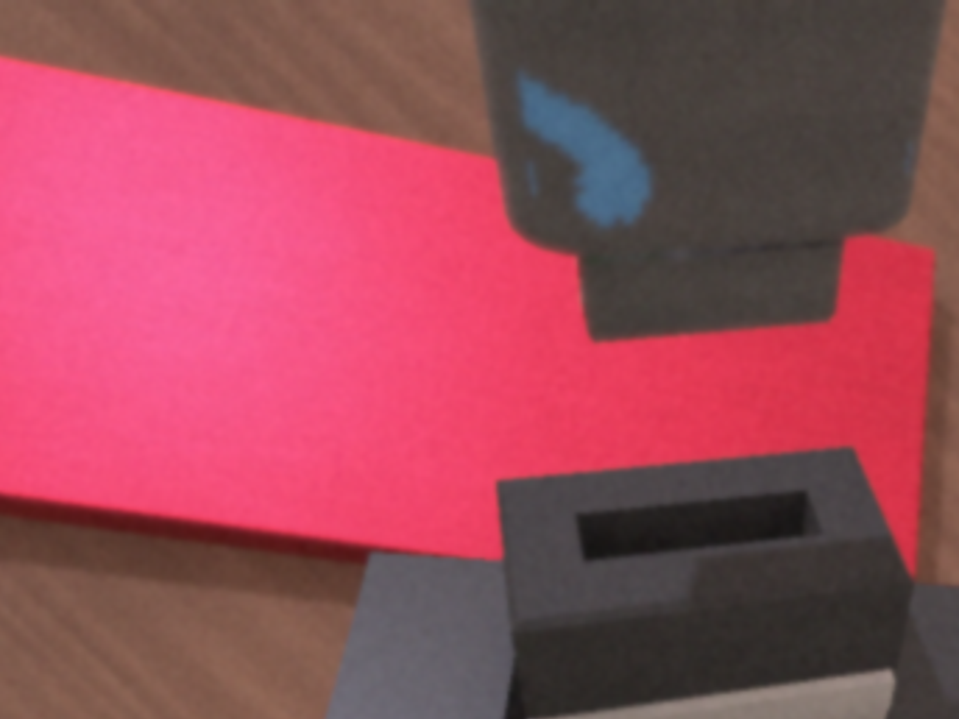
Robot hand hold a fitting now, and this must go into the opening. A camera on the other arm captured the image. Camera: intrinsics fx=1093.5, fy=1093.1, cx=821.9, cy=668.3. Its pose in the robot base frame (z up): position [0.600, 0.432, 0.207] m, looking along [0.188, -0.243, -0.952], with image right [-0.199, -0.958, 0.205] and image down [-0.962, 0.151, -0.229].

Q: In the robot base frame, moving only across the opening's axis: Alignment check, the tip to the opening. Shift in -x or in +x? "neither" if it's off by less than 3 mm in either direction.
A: neither
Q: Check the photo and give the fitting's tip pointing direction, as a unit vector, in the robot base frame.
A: [-0.36, -0.03, -0.93]
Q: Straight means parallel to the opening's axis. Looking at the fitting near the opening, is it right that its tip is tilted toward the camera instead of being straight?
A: No
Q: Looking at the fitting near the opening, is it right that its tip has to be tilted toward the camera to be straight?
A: Yes
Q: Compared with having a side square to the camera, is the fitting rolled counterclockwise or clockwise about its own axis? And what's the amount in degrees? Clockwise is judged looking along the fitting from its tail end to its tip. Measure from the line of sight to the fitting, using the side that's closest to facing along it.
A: Counterclockwise, 11 degrees
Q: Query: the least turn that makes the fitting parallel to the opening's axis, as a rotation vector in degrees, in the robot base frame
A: [1, 8, -1]
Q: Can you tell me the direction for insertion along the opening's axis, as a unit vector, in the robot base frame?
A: [-0.48, 0.00, -0.88]
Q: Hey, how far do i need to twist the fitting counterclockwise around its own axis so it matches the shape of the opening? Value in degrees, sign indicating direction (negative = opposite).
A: 0
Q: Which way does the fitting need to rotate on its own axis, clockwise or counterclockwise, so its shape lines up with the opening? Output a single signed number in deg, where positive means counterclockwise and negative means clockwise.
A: 0
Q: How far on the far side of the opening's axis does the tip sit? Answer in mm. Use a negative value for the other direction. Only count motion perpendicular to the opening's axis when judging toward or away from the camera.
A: 0
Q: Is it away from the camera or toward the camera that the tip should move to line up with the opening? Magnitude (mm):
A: 0 mm
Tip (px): [709, 317]
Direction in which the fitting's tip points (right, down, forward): [-0.09, 0.55, 0.83]
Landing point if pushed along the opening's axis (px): [708, 522]
